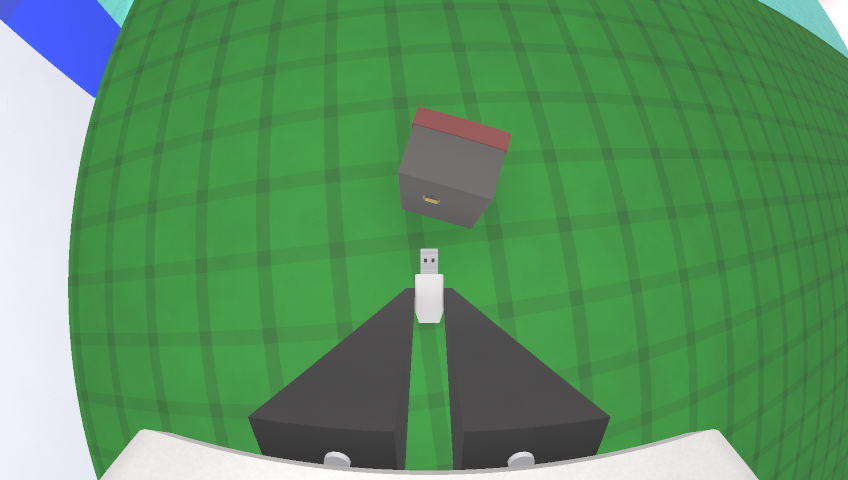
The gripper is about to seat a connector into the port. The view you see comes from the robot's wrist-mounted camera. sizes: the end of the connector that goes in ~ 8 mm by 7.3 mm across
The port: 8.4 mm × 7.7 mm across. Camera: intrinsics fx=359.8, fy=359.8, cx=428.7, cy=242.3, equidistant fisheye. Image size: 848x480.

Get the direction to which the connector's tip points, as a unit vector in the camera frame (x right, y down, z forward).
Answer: [0.00, -0.98, 0.20]
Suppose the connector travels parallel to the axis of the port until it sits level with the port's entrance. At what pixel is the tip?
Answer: (442, 205)
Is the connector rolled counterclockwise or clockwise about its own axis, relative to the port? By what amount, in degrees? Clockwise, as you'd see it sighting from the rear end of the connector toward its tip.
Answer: Can't tell exactly from this view: probably between 9.0 degrees clockwise and 20.0 degrees counterclockwise. A closer look or another angle would help.
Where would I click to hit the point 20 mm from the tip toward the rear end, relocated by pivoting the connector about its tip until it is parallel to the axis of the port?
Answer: (417, 290)
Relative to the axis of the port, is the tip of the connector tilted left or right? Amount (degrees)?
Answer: 16.0 degrees left
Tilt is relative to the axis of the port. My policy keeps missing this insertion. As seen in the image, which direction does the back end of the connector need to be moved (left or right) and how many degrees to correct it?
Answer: Left, 16.0 degrees
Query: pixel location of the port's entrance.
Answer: (431, 200)
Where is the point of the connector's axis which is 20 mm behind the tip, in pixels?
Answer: (429, 292)
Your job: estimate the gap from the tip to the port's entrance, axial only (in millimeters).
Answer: 23
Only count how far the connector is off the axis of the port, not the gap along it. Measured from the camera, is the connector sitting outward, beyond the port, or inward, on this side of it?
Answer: Outward
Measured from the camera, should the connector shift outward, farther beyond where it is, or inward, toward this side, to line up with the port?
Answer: Inward
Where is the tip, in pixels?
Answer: (429, 249)
